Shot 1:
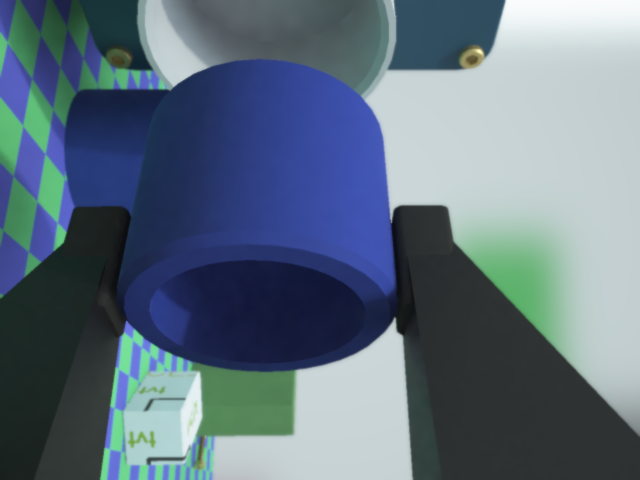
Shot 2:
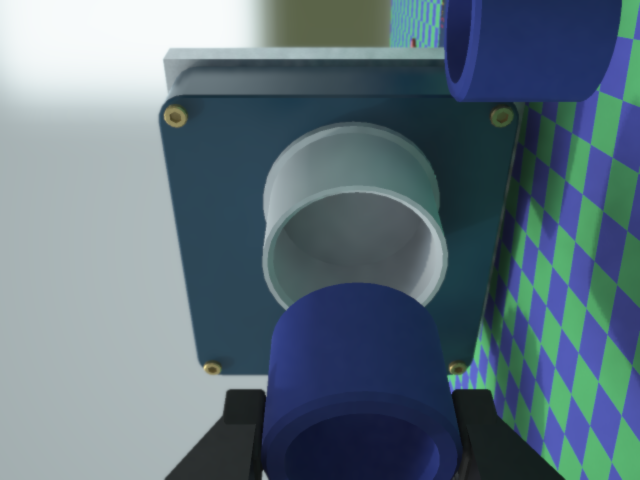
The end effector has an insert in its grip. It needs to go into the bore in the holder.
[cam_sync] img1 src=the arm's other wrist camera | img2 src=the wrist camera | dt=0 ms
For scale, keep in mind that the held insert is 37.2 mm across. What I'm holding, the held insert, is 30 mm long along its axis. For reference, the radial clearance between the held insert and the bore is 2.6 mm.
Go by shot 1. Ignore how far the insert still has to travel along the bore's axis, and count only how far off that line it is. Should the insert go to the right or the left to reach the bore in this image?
The left
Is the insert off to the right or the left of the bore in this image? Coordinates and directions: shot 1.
The right
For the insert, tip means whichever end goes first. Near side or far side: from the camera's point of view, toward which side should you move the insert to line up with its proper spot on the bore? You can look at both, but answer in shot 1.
Far side
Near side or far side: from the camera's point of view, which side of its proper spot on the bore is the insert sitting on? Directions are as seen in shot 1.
Near side
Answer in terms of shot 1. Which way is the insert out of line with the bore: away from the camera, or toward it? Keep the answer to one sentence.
It is out of line toward the camera.
